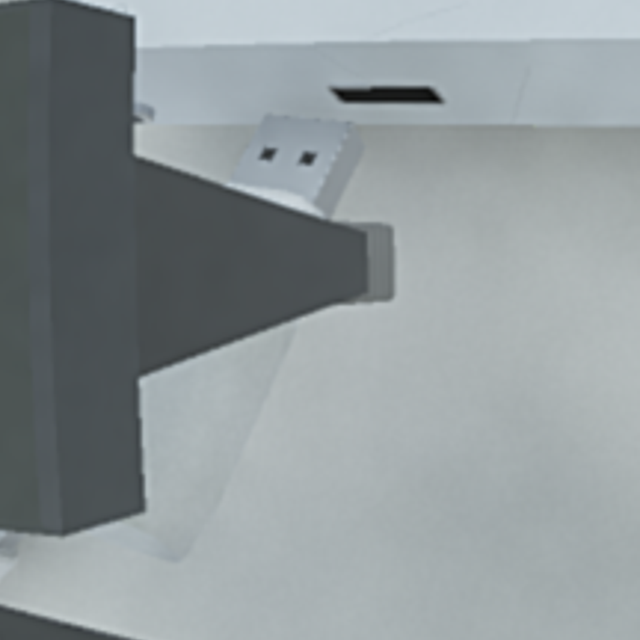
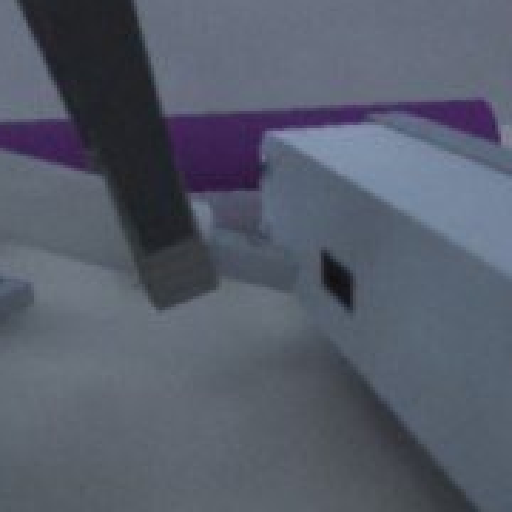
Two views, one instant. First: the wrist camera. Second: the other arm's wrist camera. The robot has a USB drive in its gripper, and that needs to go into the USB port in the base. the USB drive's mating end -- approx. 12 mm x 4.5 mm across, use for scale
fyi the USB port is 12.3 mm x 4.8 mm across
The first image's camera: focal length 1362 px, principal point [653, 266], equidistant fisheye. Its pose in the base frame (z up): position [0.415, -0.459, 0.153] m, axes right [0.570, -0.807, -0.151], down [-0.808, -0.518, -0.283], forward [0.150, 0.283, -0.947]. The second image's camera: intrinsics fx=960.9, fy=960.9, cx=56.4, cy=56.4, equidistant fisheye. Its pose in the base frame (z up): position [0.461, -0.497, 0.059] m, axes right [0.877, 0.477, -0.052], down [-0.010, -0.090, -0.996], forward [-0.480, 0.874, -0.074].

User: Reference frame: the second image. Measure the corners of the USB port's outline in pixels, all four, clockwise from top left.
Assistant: [323, 249], [353, 276], [353, 314], [322, 284]
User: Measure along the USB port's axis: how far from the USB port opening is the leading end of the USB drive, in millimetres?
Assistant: 4.1 mm
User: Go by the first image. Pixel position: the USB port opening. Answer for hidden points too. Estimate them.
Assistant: [386, 94]
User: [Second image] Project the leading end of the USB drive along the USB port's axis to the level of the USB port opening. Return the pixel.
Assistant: [318, 266]
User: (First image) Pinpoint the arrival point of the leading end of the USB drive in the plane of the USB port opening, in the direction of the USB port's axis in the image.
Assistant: [321, 96]
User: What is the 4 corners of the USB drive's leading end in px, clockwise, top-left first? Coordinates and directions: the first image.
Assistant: [264, 112], [353, 121], [367, 146], [279, 137]
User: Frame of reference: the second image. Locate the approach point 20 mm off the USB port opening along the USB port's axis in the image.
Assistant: [181, 296]
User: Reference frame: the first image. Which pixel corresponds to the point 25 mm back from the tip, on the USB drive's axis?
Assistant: [222, 314]
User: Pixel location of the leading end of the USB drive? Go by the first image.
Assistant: [315, 129]
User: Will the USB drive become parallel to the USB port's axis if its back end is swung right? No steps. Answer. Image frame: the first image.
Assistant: Yes
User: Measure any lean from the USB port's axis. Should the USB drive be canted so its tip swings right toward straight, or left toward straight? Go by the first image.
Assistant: Left
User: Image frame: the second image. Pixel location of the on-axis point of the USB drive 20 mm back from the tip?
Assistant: [144, 232]
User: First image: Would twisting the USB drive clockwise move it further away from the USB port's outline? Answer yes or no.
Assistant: No
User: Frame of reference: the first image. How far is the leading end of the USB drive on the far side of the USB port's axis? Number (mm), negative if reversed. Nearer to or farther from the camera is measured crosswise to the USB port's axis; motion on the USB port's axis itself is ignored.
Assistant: +3.7
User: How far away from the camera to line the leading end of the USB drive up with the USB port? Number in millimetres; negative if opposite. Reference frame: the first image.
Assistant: -3.7
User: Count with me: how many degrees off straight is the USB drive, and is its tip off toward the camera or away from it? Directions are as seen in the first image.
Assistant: 12 degrees, away from the camera.
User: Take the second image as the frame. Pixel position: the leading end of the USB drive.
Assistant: [289, 268]
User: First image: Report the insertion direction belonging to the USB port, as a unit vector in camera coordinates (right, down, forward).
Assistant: [0.08, -0.96, 0.27]
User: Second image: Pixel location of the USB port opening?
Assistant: [337, 280]
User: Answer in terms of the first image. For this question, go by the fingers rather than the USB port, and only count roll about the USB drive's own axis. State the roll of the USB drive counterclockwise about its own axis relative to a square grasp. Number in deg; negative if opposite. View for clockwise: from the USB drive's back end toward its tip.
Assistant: -1
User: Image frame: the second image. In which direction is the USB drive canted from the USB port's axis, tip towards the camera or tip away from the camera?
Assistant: Towards
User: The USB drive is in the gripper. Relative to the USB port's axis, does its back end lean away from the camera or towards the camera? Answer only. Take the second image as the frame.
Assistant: Away
